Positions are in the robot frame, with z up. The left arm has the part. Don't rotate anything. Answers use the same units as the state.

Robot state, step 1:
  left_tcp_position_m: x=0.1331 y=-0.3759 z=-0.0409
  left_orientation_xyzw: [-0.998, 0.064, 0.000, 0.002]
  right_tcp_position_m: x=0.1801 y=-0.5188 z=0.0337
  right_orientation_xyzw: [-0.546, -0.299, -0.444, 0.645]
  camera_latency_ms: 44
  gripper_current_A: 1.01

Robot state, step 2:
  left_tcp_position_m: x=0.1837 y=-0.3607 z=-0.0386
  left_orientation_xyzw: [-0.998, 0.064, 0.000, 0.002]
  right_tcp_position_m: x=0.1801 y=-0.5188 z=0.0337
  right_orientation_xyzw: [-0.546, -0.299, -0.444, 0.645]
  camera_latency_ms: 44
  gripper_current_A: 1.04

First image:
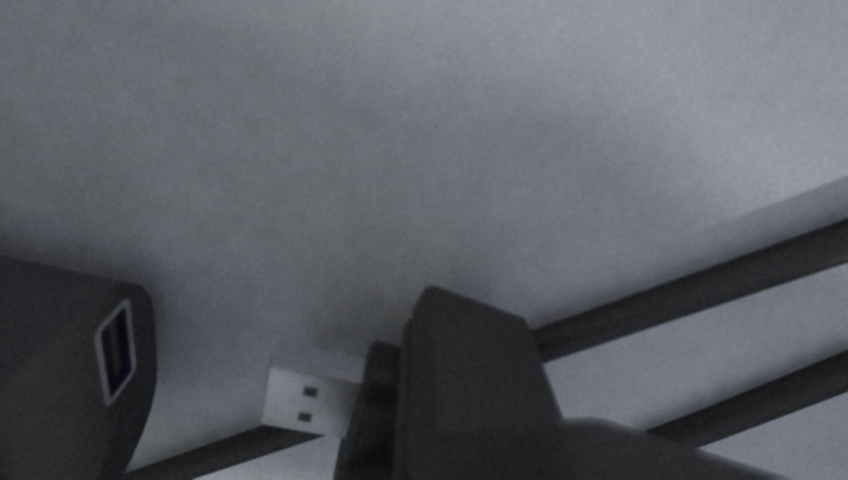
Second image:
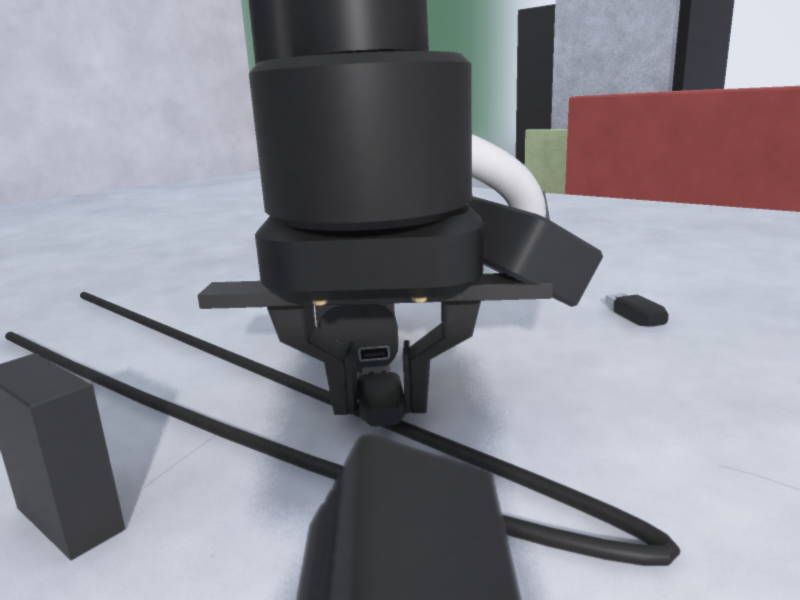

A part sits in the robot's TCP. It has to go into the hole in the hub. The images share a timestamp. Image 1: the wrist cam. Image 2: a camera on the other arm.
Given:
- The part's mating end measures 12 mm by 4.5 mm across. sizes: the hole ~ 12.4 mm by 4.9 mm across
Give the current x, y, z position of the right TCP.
x=0.1801 y=-0.5188 z=0.0337
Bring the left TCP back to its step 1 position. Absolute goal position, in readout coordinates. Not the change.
x=0.1331 y=-0.3759 z=-0.0409
